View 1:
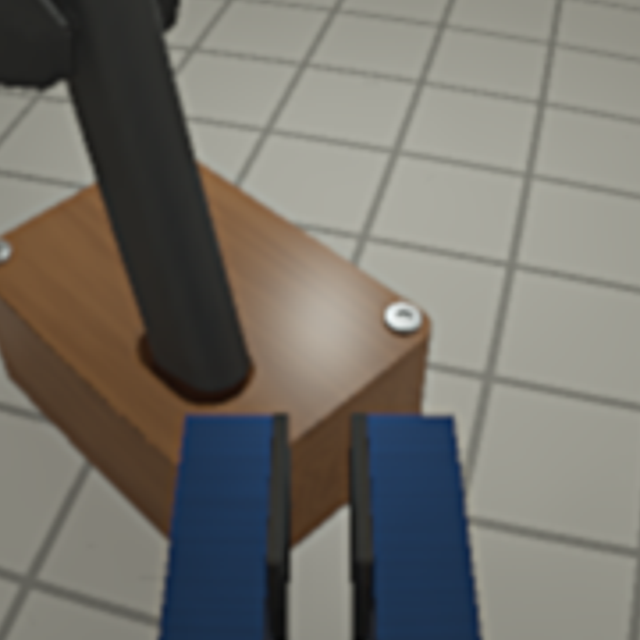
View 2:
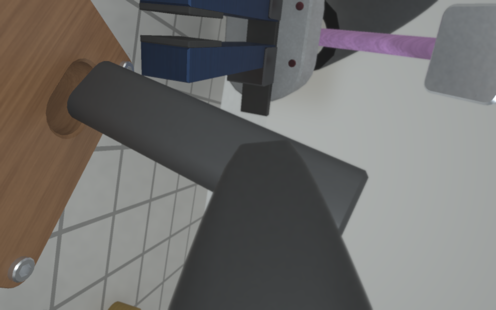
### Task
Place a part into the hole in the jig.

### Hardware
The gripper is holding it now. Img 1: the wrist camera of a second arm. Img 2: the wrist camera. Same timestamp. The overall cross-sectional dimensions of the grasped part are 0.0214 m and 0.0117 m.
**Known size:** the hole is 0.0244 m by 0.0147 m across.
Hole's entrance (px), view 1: (191, 357)
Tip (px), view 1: (203, 363)
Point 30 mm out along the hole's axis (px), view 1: (174, 231)
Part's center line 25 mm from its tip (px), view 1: (166, 244)
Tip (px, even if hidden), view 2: (92, 89)
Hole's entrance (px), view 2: (77, 98)
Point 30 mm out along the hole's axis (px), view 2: (164, 113)
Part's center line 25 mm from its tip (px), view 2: (152, 118)
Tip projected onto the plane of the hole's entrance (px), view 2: (85, 88)
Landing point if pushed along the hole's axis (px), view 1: (204, 372)
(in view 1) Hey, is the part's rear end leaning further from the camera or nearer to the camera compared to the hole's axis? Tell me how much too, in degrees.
12° further
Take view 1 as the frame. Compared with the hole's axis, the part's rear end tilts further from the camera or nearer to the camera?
Further
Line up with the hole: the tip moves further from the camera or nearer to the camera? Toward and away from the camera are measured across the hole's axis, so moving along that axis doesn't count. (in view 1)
Further
